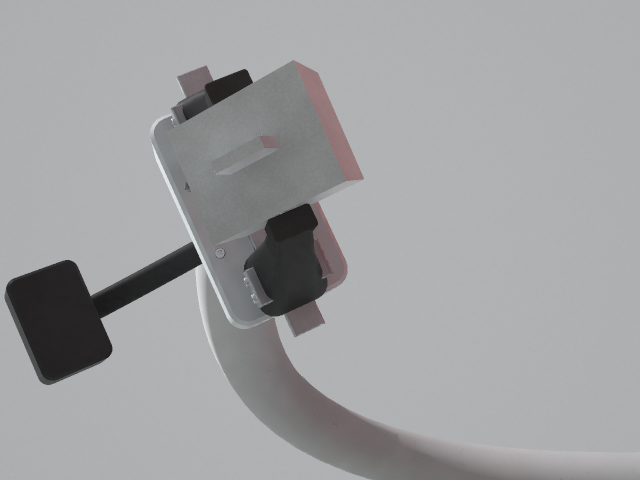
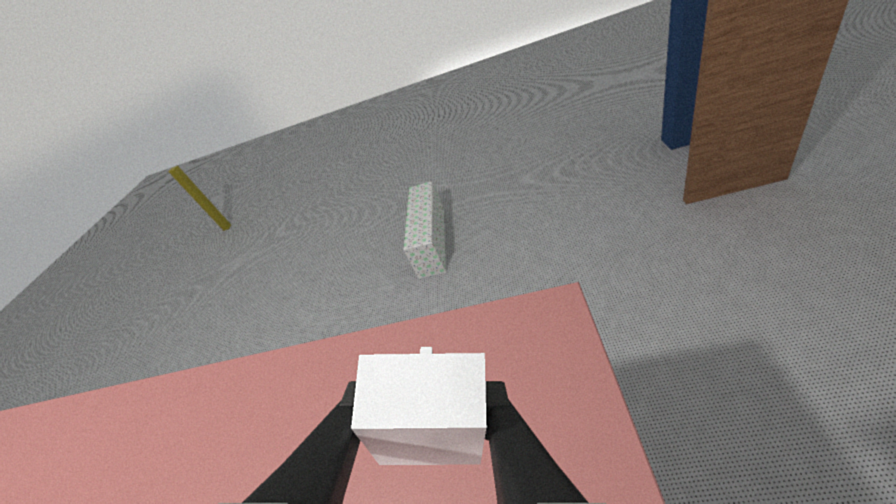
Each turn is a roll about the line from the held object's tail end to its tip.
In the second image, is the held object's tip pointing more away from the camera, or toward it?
Away

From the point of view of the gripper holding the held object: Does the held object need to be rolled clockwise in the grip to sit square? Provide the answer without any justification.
Yes

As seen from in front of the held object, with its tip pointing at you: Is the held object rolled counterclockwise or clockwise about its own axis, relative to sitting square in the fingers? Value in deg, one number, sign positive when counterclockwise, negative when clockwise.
-2
